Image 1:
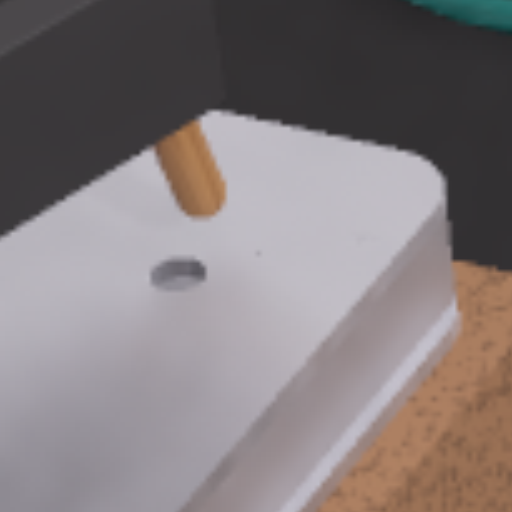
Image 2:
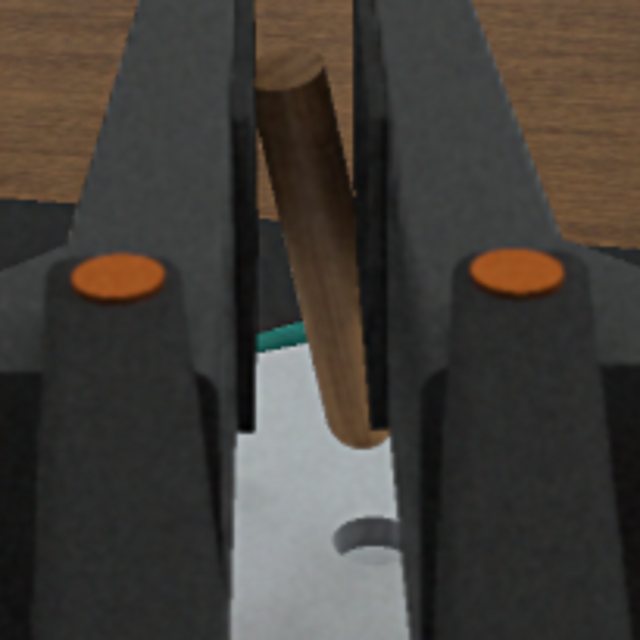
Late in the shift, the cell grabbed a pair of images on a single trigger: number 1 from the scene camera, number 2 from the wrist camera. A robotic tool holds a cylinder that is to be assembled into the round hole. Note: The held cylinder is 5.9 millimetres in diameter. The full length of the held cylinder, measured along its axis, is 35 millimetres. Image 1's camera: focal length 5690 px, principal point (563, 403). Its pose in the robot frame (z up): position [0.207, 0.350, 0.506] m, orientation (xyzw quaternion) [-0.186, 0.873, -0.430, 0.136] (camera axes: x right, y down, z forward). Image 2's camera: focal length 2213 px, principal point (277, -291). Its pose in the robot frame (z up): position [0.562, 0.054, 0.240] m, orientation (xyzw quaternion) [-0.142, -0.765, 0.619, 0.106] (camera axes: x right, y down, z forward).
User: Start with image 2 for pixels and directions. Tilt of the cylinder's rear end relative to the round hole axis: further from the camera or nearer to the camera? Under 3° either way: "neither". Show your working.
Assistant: If it were straight, the cylinder would be seen about 59° from end-on
It's seen about 50° from end-on
Its rear end leans 59 - 50 = 9° nearer to the camera, so its tip points further from the camera
Answer: nearer
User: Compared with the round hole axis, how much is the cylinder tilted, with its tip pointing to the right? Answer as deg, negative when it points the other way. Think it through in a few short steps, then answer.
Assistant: Tip at (368, 439)
30 mm back along its center line: (296, 120)
If it were straight, that would be at (366, 84)
The difference has a component of 68.9 px to the left
At about 13.25 px/mm, that's 68.9 / 13.25 = 5.2 mm
Its rear end leans asin(5.2 / 30) = 10° that way, so its tip points to the right
Answer: 10
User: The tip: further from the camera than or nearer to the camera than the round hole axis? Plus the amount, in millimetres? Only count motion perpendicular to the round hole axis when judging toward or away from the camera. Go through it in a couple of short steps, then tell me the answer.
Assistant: Image 2: tip at (368, 439), round hole at (374, 540)
Image 1: tip at (209, 213), round hole at (177, 274)
Let g be the gap along the axis, d the offset away from image 2's camera, and s the offset to the right in image 2
s ≈ -0.4 mm
In image 2 it looks 7.5 mm out along the axis: 0.84 g + 0.54 d = 7.5
In image 1 it looks 4.5 mm across the axis (right is positive): 0.84 d + 0.55 s = 4.5
Solving: g = 5.3 mm, d = 5.6 mm
Answer: 5.6 mm further
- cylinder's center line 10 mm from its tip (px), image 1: (178, 142)
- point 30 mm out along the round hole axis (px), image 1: (145, 50)
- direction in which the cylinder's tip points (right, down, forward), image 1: [0.31, 0.77, 0.55]
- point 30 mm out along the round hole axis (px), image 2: (372, 179)
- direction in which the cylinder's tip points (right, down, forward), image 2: [0.19, 0.91, 0.36]
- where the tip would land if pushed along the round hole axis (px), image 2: (368, 499)
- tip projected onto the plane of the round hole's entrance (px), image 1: (215, 251)
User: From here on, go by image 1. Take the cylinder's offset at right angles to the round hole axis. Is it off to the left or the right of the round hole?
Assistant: right
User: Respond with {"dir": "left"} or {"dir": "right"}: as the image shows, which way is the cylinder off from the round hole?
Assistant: {"dir": "right"}
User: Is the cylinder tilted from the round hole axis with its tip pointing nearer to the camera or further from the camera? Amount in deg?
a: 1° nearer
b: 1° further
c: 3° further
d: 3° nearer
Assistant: d
